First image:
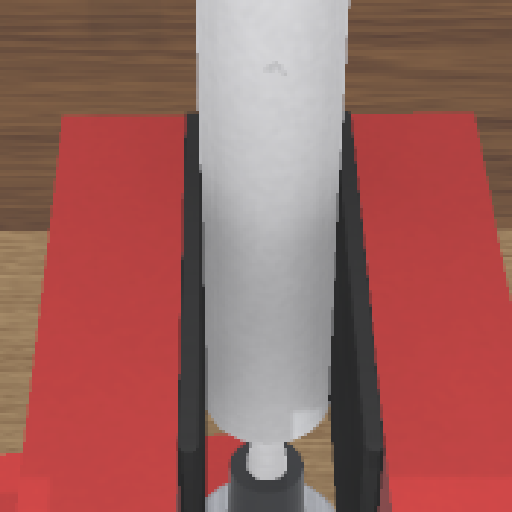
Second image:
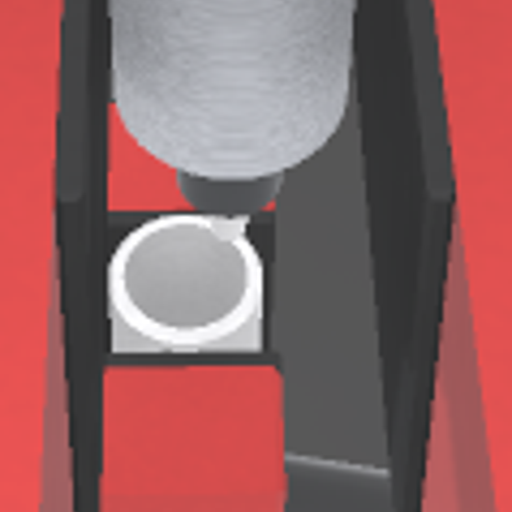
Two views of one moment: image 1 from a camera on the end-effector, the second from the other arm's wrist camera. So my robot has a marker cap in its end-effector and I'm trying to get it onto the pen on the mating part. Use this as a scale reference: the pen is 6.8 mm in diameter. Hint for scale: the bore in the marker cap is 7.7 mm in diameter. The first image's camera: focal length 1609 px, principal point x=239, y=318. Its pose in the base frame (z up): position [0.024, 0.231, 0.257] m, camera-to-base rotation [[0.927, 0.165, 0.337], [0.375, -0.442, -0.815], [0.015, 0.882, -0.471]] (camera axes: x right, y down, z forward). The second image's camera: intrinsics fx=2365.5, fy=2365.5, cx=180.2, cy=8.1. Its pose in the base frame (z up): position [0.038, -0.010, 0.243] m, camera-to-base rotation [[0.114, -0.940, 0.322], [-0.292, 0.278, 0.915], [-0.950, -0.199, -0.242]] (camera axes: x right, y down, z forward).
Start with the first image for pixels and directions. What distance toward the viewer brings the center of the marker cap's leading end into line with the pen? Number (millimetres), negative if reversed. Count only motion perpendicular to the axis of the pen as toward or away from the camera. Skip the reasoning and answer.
-2.6
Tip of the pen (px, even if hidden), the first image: x=267, y=420
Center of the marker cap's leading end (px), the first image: x=267, y=401
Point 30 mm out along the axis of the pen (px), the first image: x=271, y=116
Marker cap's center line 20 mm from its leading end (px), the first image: x=269, y=199
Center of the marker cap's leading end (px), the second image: x=185, y=275
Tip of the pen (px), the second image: x=228, y=227
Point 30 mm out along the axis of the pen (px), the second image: x=224, y=471
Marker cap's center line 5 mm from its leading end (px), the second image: x=186, y=319
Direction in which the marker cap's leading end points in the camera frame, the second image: [-0.01, -0.64, -0.77]
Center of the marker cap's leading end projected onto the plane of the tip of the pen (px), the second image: x=185, y=229
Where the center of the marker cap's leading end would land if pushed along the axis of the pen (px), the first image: x=266, y=444
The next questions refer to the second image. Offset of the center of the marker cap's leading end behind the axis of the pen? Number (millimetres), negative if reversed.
-0.2
